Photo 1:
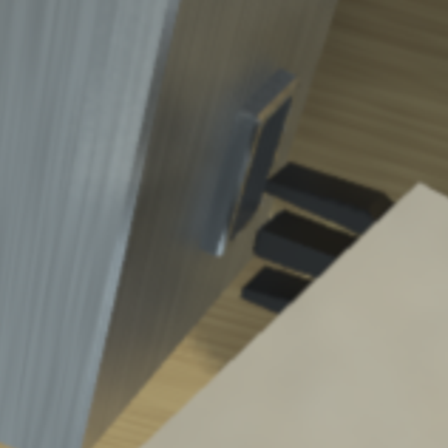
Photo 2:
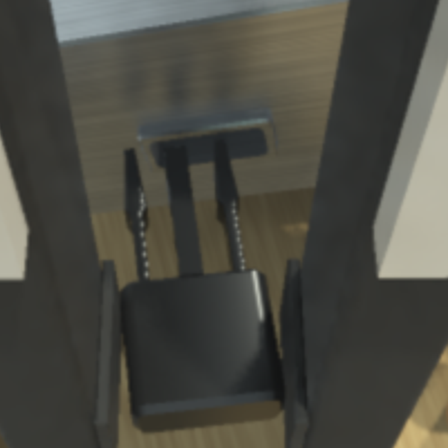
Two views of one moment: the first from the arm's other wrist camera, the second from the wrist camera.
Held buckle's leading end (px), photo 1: [264, 230]
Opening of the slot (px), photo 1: [260, 170]
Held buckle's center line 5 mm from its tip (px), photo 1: [310, 247]
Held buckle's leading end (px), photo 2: [175, 156]
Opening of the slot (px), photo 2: [208, 148]
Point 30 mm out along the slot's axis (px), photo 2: [210, 320]
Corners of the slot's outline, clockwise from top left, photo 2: [146, 142], [263, 126], [269, 154], [158, 169]
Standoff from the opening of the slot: 3.2 mm
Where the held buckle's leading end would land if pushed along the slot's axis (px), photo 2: [175, 139]
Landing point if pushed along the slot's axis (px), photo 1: [236, 216]
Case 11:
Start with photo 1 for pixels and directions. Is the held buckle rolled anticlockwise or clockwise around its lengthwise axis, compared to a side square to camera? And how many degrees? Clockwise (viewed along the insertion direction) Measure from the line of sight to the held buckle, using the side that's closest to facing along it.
Anticlockwise, 31°
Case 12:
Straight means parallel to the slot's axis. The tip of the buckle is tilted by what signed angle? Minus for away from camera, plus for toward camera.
-5°
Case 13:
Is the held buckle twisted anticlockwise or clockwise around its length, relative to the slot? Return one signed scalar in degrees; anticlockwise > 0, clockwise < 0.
-12
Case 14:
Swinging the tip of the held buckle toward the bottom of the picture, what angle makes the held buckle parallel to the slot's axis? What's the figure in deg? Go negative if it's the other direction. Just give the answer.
-5
